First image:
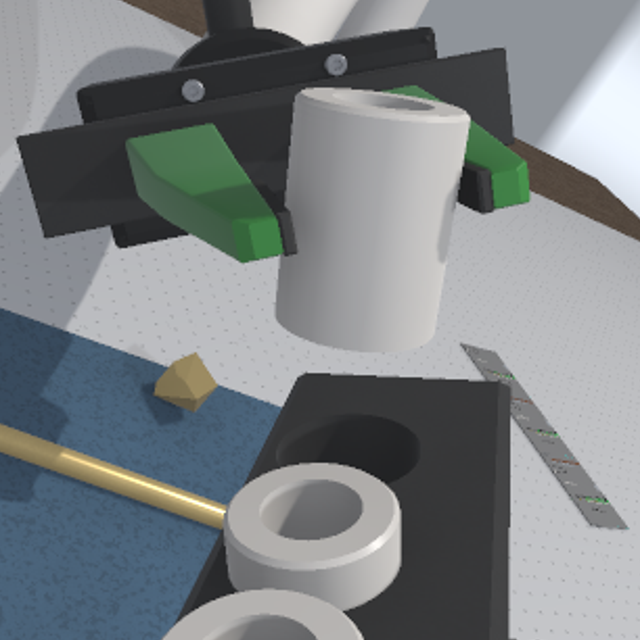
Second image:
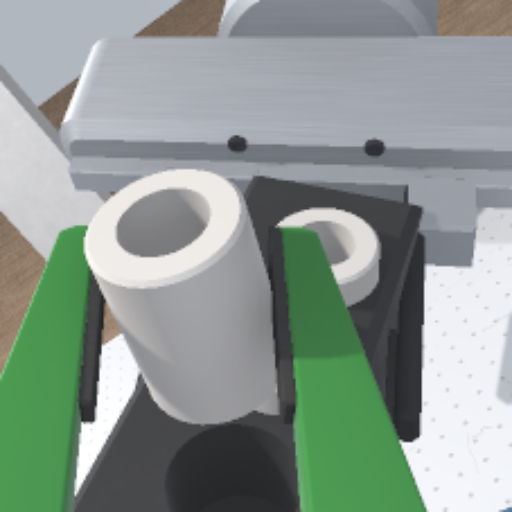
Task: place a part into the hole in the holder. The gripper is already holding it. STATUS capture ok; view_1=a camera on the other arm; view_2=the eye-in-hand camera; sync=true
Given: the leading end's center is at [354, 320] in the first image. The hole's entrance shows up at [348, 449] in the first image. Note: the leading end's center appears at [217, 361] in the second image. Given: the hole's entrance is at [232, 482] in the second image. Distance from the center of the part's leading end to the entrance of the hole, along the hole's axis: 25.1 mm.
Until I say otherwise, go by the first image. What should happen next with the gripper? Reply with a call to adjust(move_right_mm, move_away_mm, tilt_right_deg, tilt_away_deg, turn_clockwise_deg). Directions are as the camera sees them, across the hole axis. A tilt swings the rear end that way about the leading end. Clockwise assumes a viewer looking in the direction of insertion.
adjust(-1.7, 5.6, -9, -2, 0)
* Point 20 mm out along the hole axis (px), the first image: [343, 337]
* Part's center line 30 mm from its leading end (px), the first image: [382, 108]
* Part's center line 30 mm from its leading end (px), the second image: [164, 226]
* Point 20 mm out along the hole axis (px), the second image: [223, 411]
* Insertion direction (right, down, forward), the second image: [0.10, 0.77, 0.63]
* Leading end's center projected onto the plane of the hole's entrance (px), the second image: [228, 453]
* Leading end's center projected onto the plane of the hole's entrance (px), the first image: [360, 468]
